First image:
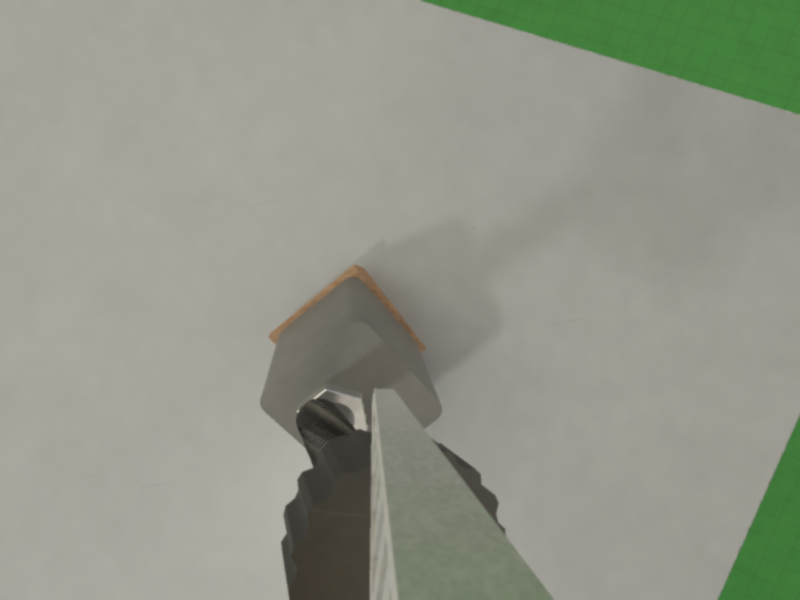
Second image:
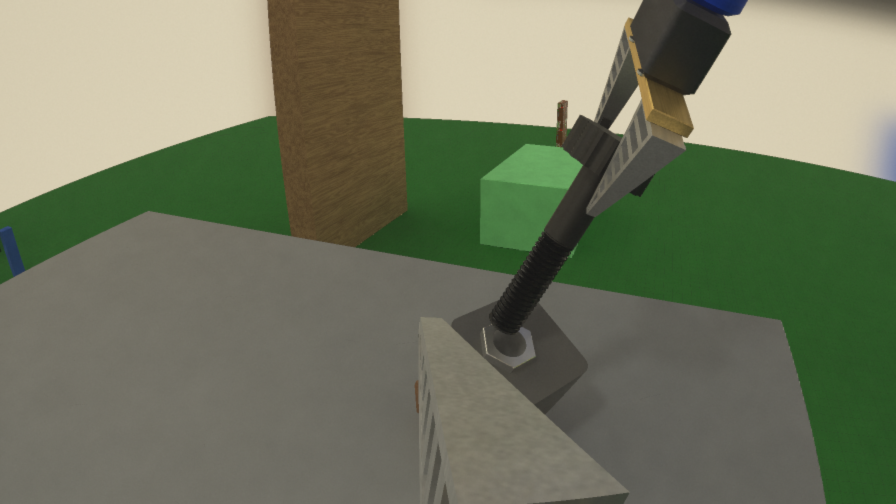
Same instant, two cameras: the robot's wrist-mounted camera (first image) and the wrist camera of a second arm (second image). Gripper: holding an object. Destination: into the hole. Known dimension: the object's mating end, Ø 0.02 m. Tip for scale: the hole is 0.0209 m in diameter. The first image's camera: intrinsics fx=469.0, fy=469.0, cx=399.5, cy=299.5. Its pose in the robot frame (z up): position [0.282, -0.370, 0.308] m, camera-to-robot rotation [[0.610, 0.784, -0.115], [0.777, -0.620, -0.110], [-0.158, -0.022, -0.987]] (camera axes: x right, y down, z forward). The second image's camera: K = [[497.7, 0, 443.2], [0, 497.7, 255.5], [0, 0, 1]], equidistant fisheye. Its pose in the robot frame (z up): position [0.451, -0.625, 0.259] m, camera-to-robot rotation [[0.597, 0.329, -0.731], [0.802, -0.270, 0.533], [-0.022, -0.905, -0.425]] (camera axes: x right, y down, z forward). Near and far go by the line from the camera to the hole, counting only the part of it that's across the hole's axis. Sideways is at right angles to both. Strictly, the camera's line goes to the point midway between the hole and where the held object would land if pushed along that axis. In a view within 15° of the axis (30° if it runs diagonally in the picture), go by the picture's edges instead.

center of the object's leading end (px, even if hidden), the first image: [317, 418]
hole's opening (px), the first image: [333, 421]
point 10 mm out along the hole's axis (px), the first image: [332, 433]
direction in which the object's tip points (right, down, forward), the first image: [-0.32, 0.00, 0.95]
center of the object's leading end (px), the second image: [502, 324]
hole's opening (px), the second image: [509, 341]
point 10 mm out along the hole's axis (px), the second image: [515, 332]
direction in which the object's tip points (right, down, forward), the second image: [-0.44, 0.80, 0.41]
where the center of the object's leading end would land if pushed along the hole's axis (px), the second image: [499, 330]
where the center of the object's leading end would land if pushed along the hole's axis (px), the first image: [318, 410]

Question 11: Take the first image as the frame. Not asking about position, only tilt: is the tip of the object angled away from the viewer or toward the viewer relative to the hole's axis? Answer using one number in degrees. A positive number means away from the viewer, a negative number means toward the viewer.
+19

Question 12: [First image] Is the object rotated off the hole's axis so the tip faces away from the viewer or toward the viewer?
away

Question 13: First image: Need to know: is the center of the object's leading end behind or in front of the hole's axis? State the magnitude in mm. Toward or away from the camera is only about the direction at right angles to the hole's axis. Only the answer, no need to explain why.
in front, 5.9 mm

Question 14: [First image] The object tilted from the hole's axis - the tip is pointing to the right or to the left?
left

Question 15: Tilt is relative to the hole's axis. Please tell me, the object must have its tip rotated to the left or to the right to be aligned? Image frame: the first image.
To the right.

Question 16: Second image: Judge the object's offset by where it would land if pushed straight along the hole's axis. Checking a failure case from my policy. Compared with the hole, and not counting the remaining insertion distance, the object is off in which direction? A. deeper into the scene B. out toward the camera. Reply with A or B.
A
